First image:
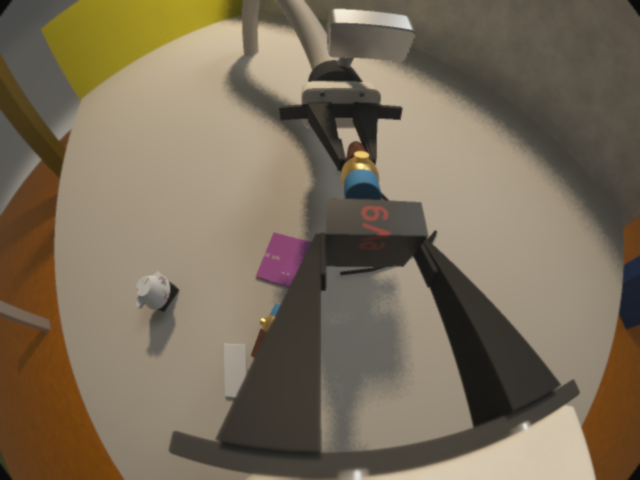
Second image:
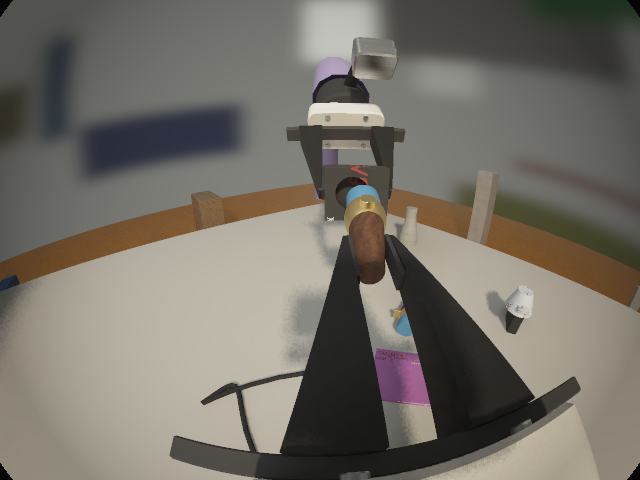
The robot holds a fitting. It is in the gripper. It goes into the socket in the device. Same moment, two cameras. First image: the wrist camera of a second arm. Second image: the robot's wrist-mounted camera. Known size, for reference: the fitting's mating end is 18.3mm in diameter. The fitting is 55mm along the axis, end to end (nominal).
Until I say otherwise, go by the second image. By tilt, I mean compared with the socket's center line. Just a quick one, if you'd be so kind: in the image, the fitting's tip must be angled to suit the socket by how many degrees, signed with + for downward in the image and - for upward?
+18°
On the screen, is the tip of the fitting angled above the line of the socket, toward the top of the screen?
Yes
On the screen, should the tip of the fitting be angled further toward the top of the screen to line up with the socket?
No
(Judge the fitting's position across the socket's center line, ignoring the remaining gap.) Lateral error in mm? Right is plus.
4.7 mm
